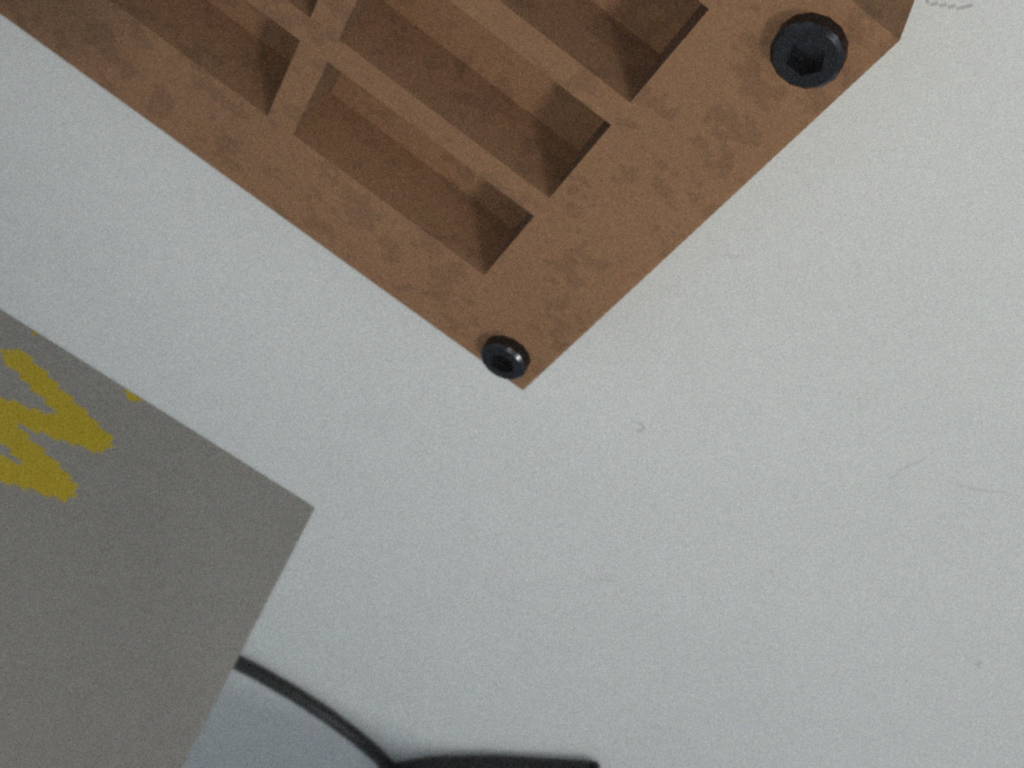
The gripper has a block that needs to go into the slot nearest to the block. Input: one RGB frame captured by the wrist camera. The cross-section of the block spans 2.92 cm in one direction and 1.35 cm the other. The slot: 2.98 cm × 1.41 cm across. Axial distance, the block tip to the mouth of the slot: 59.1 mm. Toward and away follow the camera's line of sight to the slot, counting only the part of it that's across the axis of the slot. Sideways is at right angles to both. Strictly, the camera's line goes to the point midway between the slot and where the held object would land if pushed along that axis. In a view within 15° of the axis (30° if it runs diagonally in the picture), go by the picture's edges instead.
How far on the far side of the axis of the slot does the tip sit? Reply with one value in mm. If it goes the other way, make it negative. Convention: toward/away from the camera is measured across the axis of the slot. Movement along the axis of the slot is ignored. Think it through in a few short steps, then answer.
Tip at (115,444), slot at (470,80)
Gap along the axis ≈ 59.1 mm
Pushed straight in, it lands at (452,42)
Its miss has a component of 16.6 px towards the camera
Scale that way ≈ 7.02 px/mm
Offset = 16.6 / 7.02 = 2.4 mm
Answer: -2.4
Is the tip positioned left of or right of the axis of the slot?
Left
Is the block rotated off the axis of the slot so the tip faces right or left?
Left
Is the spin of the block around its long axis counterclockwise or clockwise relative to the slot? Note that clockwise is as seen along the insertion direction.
Clockwise
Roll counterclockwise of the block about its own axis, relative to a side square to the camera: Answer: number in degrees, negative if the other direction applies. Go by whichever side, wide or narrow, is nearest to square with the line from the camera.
2
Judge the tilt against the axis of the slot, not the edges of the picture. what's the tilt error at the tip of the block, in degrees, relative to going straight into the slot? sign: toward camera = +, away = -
-12°
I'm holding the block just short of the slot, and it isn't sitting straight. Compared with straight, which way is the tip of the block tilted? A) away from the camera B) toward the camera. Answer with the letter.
A
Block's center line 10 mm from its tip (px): (43,541)
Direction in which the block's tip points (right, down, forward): [0.24, -0.63, 0.74]
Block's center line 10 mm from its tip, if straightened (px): (29,548)
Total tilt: 13 degrees
